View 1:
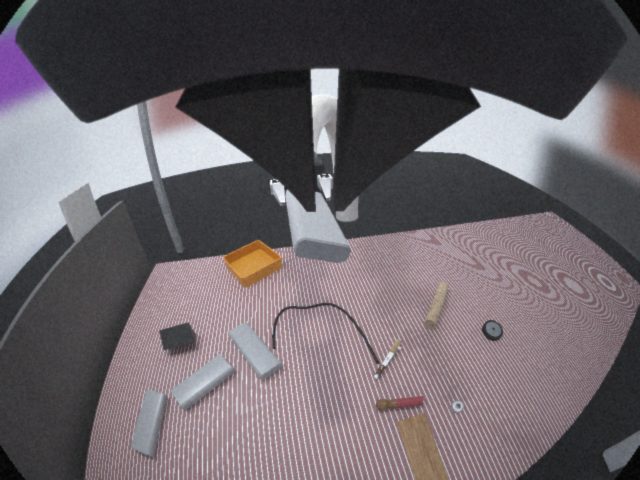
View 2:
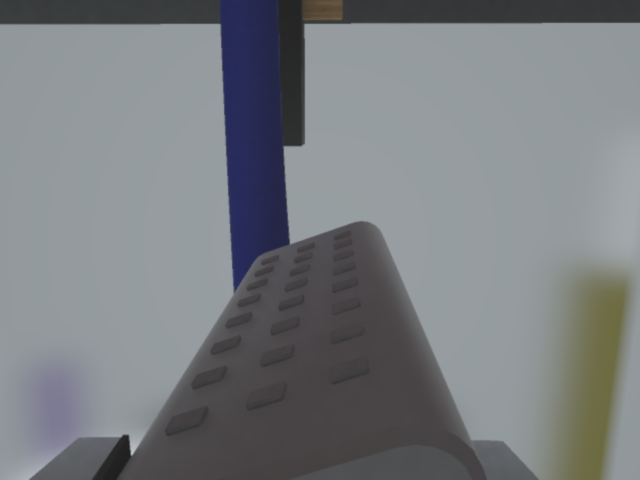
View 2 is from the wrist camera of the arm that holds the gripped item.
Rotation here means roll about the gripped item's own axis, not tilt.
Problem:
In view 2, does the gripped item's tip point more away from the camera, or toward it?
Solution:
Away
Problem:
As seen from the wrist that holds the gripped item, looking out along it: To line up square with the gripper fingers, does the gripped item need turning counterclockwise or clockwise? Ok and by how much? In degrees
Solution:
20° clockwise
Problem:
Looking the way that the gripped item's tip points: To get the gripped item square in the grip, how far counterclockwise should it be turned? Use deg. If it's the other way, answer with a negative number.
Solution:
-20
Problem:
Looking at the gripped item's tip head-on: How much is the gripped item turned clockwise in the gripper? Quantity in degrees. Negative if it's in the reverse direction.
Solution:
20
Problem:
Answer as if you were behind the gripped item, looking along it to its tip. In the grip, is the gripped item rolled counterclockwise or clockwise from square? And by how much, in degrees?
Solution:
20° counterclockwise
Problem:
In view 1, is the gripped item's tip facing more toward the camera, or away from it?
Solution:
Toward
